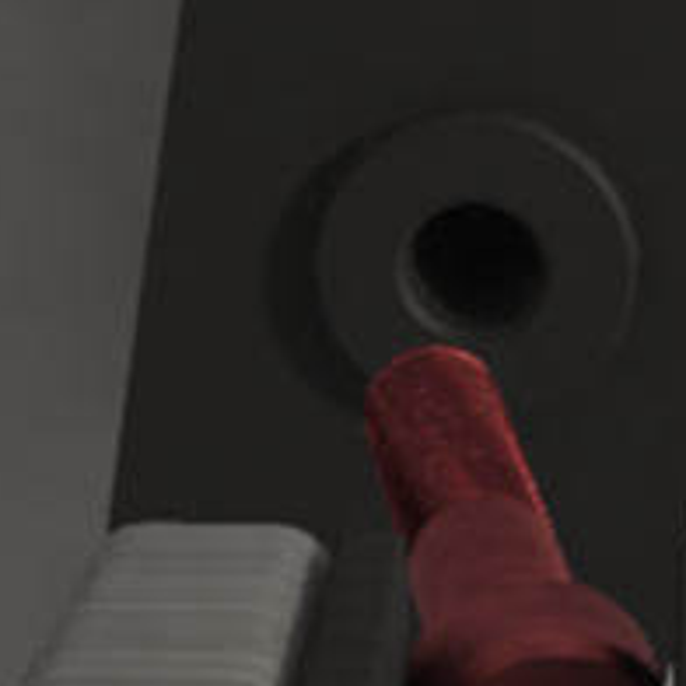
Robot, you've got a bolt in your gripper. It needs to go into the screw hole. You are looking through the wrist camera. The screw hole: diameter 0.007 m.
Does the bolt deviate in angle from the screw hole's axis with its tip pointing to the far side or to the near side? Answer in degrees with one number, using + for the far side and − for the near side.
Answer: 2.8
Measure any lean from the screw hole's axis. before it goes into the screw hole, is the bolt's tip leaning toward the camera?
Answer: no
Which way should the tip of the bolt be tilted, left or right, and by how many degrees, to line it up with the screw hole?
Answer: Right, 11.4 degrees
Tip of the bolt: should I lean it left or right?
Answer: Right.
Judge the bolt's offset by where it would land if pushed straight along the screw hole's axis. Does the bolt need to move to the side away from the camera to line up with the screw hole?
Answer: Yes
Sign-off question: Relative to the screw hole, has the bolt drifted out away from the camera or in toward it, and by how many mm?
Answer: In toward the camera, 3.9 mm
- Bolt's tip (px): (431, 407)
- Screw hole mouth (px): (473, 271)
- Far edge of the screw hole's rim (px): (459, 333)
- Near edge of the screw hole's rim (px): (487, 207)
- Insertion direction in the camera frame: [0.03, -0.27, 0.96]
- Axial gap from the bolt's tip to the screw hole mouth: 28.6 mm
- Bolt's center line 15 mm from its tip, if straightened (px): (398, 550)
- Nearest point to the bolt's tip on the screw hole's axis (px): (425, 491)
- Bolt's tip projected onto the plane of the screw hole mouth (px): (479, 198)
